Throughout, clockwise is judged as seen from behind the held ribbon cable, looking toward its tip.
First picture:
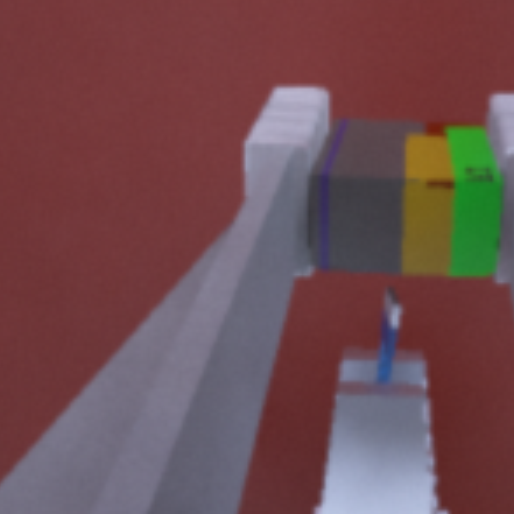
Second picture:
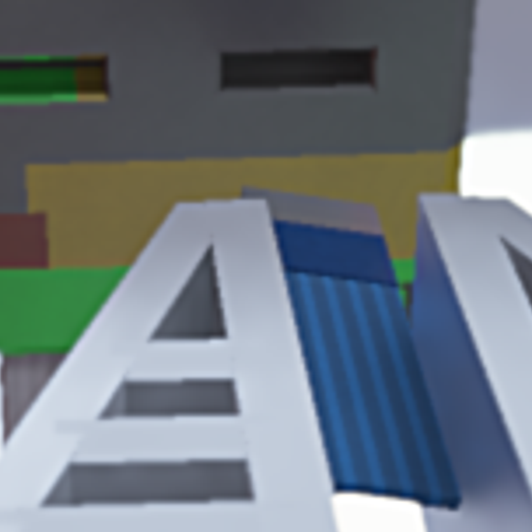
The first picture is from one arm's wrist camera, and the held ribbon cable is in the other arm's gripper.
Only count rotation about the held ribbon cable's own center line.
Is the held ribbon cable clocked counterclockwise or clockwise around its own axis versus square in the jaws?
Clockwise

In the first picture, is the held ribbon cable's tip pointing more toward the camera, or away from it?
Toward

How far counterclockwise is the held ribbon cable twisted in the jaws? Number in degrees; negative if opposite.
-11
